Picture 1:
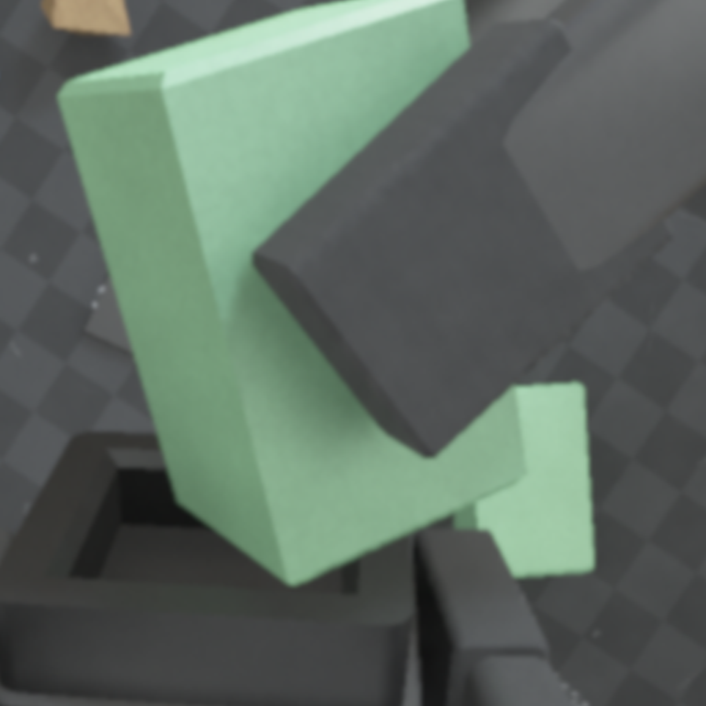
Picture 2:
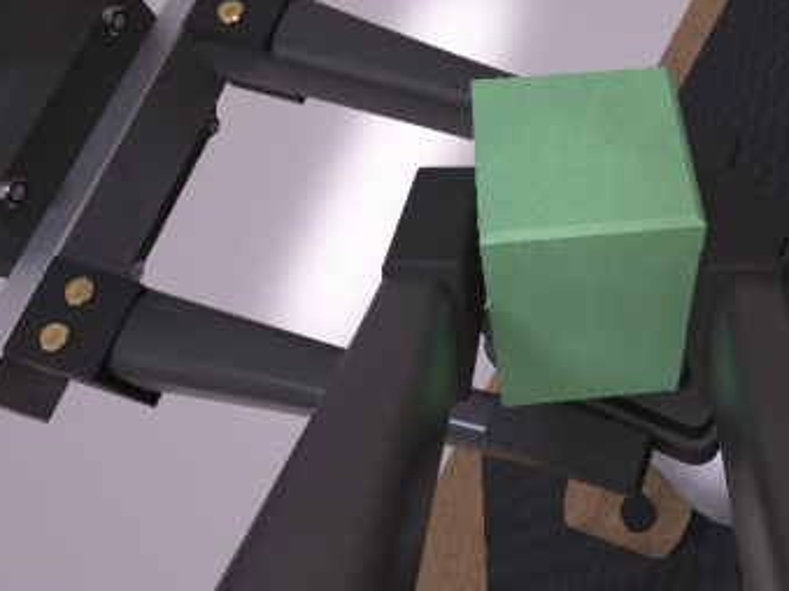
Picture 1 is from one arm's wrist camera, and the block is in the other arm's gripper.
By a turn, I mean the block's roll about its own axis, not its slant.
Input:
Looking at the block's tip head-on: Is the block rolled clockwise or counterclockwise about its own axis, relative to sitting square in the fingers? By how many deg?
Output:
6.5° clockwise

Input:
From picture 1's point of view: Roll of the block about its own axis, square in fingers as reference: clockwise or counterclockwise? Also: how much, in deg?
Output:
6.5° counterclockwise

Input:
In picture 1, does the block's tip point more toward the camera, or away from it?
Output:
Away

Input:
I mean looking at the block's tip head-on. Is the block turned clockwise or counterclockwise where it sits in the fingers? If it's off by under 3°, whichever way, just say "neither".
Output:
Clockwise
